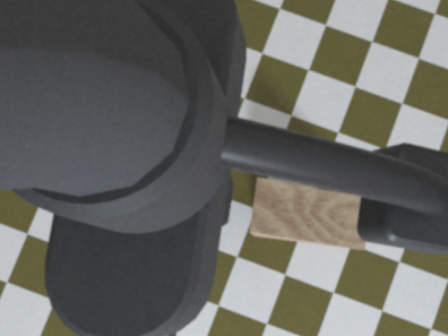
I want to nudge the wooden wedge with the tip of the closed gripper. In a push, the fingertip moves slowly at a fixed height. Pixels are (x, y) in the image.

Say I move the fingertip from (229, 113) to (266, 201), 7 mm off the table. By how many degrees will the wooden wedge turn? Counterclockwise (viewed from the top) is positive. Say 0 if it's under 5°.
32

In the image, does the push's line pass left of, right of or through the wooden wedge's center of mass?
Left of it

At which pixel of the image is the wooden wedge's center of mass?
(297, 213)
